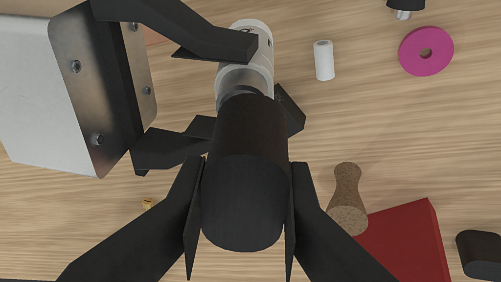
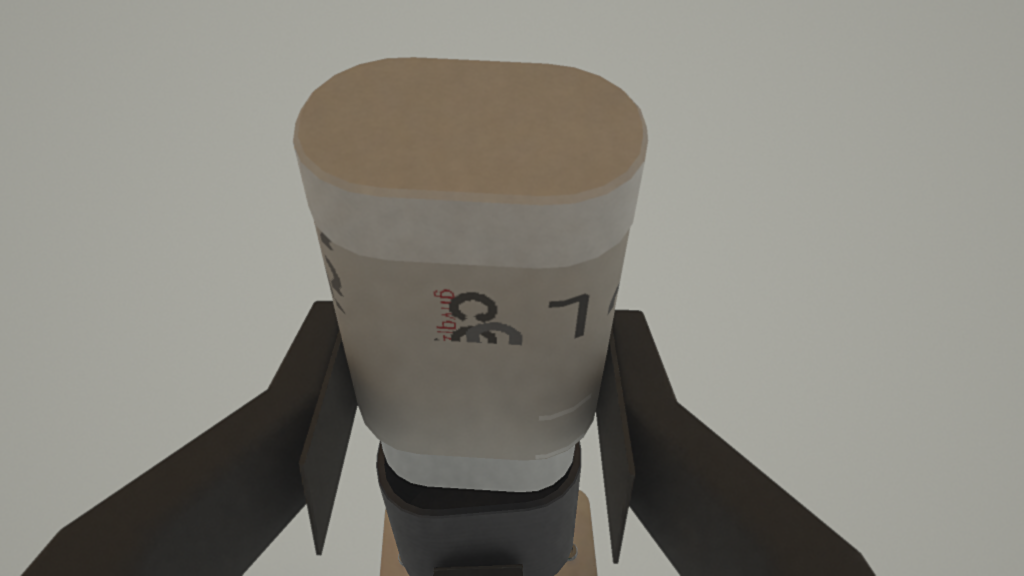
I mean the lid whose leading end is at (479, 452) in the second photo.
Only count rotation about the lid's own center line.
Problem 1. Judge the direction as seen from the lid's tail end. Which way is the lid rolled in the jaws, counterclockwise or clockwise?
clockwise

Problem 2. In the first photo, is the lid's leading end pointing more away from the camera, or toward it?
away

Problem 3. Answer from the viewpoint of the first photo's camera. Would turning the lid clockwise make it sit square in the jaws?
no

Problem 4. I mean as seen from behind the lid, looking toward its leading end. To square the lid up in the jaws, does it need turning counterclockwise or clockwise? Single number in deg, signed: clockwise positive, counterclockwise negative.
-3

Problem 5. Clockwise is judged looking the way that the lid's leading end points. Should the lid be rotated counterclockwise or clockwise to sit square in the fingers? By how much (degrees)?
3° counterclockwise
